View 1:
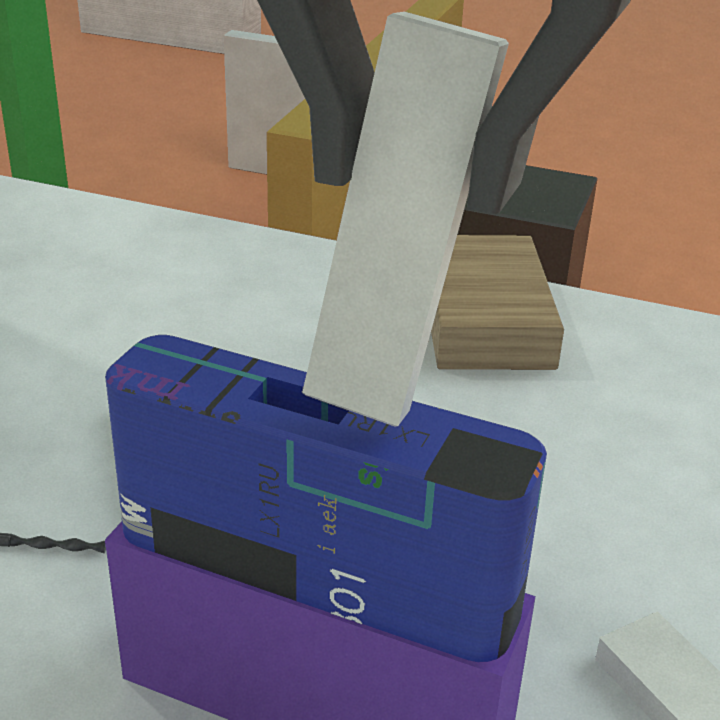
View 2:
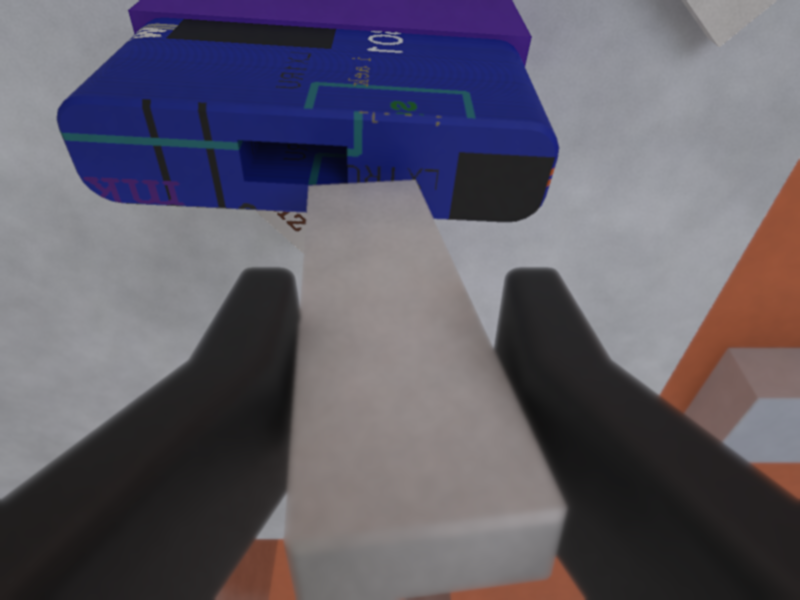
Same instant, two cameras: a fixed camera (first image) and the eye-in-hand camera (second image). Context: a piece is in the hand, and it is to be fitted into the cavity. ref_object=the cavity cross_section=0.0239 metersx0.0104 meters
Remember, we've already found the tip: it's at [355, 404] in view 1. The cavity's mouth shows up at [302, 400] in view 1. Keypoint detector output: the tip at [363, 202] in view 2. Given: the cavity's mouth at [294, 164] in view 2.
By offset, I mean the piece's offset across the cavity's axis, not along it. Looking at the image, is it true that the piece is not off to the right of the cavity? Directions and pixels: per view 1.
No
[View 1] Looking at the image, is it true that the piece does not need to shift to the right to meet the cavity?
Yes
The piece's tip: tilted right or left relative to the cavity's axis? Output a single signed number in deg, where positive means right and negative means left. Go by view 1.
-11
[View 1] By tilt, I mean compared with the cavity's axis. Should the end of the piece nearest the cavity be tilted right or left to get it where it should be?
right
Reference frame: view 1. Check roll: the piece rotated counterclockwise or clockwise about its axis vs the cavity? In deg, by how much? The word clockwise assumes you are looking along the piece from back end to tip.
counterclockwise, 4°
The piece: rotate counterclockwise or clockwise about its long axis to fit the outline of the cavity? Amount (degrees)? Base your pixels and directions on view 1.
clockwise, 4°
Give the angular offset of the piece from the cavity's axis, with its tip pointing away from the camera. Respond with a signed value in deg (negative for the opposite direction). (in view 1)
-10
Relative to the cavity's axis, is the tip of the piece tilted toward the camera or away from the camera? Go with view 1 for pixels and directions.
toward
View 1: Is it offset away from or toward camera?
Toward
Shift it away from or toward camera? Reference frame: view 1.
Away
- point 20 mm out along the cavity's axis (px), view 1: [302, 329]
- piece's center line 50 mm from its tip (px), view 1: [407, 196]
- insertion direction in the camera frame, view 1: [-0.03, 0.83, 0.55]
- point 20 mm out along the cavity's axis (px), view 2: [280, 216]
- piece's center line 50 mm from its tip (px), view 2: [386, 329]
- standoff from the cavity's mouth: 6.9 mm
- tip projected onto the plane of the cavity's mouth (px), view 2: [364, 186]
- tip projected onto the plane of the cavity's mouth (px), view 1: [354, 428]
